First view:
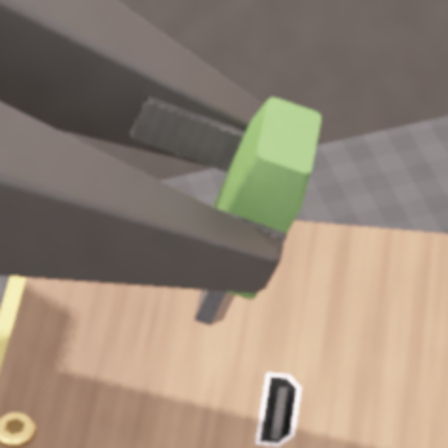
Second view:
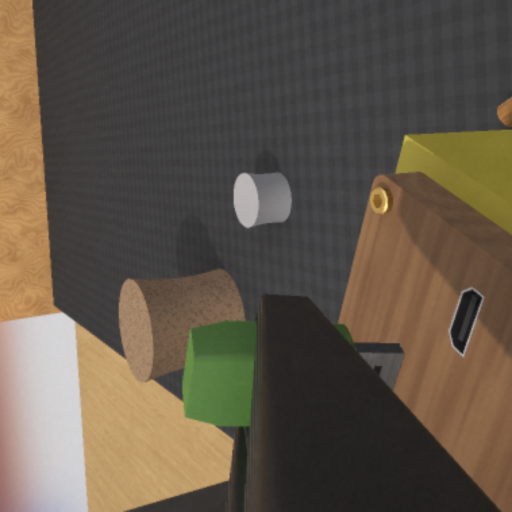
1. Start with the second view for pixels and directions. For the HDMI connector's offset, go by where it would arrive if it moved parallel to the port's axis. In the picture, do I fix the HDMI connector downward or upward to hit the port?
Fix it upward in the picture.
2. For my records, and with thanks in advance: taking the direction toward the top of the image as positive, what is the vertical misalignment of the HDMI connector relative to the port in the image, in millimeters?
-7.1 mm
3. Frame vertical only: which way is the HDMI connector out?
Toward the bottom
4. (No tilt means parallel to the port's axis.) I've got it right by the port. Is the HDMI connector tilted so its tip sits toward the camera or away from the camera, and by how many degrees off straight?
Tip toward the camera, 13°
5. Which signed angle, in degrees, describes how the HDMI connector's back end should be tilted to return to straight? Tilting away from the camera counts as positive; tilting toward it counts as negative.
-13°
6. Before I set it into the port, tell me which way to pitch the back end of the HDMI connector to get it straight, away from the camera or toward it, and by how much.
Toward the camera by 13°
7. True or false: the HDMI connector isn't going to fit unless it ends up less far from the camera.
False
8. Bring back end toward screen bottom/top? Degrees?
Toward screen bottom, 13°
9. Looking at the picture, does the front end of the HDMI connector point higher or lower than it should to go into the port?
lower
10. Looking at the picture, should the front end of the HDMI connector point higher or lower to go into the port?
higher
